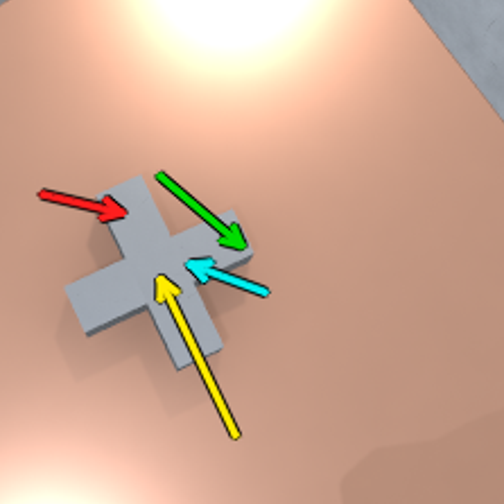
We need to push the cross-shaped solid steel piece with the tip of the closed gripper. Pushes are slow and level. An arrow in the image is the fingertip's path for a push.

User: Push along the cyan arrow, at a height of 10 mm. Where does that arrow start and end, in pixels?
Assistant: From [265, 292] to [190, 264]

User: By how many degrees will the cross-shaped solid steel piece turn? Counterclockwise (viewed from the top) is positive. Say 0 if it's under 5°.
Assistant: 19
